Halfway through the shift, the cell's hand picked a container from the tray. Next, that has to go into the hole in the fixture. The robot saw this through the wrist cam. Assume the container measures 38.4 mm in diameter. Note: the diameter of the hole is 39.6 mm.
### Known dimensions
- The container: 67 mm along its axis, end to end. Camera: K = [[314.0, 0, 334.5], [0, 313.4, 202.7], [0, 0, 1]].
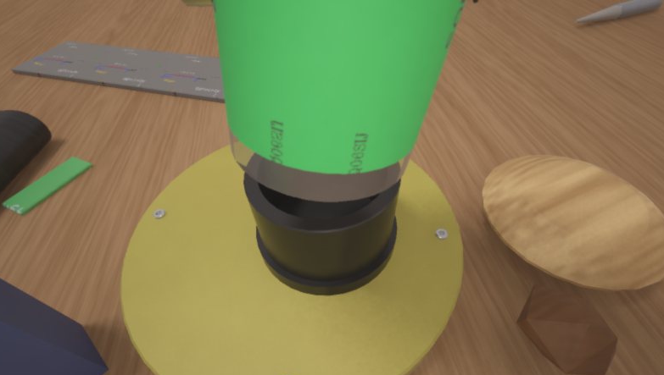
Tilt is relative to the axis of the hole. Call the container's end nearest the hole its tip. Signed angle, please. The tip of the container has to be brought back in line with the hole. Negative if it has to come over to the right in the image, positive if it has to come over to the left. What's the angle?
-9.1°
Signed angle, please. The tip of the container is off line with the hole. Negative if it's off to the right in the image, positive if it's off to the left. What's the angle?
9.1°
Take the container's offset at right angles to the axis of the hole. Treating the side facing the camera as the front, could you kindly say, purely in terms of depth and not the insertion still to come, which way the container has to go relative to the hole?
Toward the back
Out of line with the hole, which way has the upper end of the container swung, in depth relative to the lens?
Away from the lens
